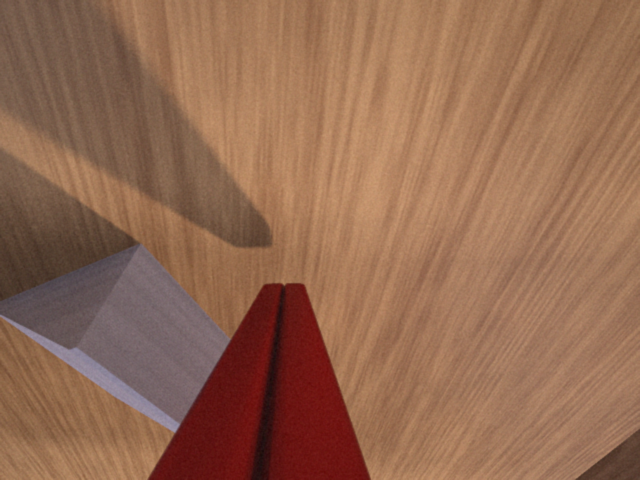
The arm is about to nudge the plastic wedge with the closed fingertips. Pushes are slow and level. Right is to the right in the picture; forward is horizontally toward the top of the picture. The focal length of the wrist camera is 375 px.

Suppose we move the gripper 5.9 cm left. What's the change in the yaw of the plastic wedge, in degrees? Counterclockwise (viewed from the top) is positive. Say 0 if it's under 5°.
43

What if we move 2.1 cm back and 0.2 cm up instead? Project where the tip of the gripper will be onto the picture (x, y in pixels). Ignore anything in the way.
(288, 344)
